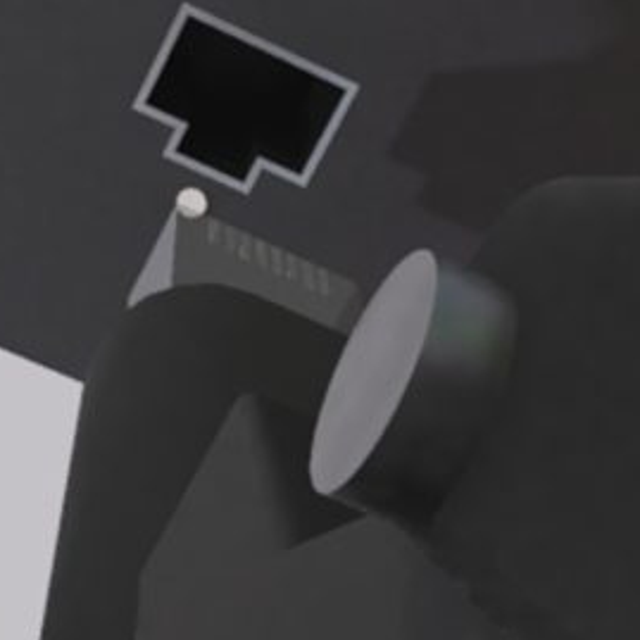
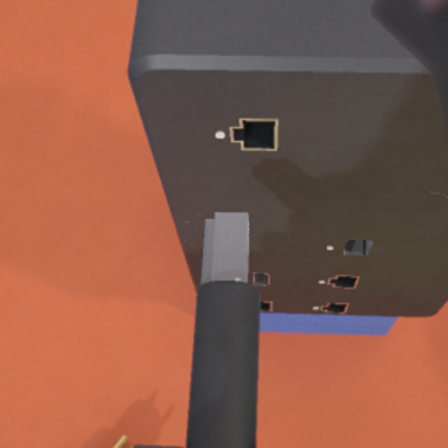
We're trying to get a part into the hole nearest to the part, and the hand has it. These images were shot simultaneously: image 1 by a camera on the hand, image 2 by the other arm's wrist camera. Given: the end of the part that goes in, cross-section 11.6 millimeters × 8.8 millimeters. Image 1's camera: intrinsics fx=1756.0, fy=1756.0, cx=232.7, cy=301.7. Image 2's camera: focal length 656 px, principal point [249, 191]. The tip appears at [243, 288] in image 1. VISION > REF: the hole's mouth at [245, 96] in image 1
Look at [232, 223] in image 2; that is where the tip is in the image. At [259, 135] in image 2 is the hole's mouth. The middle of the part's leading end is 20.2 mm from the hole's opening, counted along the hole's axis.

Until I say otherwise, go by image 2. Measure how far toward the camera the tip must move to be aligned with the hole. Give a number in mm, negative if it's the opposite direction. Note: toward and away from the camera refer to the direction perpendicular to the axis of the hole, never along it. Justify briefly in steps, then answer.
Image 2: tip at [232, 223], hole at [259, 135]
Image 1: tip at [243, 288], hole at [245, 96]
Let g be the gap along the axis, d the offset away from image 2's camera, and s the offset to the right in image 2
s ≈ -4.7 mm
In image 2 it looks 18.4 mm out along the axis: 0.86 g + 0.51 d + 0.01 s = 18.4
In image 1 it looks -0.6 mm across the axis (right is positive): 0.86 d + 0.52 s = -0.6
Solving: g = 20.2 mm, d = 2.1 mm
Answer: 2.1
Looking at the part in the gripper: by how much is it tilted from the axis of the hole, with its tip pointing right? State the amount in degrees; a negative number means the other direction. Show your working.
Tip at [232, 223]
30 mm back along its center line: [225, 370]
If it were straight, that would be at [225, 370]
The difference has a component of 0.1 px right
At about 5.33 px/mm, that's 0.1 / 5.33 = 0.0 mm
Its tail end leans asin(0.0 / 30) = 0° that way
Answer: 0
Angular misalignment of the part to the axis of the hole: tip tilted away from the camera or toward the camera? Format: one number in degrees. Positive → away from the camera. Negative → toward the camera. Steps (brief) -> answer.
If it were straight, the part would be seen about 67° from end-on
It's seen about 66° from end-on
Its tail end leans 67 - 66 = 1° toward the camera, so its tip points away from the camera
Answer: 1
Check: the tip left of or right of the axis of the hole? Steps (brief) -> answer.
Tip at [232, 223], hole at [259, 135]
Gap along the axis ≈ 20.2 mm
Pushed straight in, it lands at [237, 139]
Its miss has a component of 21.5 px left
Scale that way ≈ 4.55 px/mm
Offset = 21.5 / 4.55 = 4.7 mm
Answer: left
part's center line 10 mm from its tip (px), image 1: [244, 364]
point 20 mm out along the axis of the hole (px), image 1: [250, 204]
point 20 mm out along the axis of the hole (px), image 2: [256, 219]
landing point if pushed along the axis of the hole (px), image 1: [239, 168]
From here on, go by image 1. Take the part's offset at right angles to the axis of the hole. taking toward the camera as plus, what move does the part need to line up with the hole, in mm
+5.2 mm
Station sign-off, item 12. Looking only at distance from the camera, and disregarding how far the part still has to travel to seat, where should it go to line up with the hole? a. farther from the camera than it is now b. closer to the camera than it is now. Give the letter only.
b
